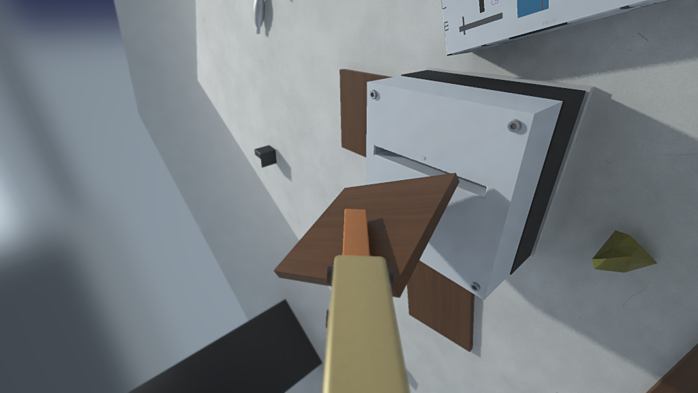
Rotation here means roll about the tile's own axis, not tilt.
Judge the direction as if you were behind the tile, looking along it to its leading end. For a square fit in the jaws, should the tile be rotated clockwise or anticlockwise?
Clockwise
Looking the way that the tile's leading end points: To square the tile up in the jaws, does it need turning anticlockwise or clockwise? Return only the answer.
Clockwise
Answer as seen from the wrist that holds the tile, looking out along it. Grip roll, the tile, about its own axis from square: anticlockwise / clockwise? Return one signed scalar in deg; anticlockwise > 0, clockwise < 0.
26
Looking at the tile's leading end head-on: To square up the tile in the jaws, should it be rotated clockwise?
No
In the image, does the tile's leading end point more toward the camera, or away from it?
Away
